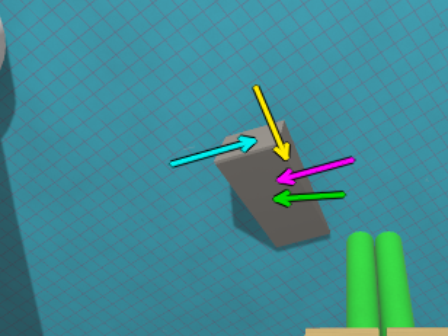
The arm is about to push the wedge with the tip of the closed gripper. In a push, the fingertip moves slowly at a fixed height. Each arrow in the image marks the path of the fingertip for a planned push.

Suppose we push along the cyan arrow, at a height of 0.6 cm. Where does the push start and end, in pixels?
From (172, 164) to (253, 140)

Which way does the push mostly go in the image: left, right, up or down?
right

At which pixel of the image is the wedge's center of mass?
(271, 179)

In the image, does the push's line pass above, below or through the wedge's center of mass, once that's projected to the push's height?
Above it

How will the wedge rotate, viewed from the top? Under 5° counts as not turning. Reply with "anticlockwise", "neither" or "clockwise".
clockwise
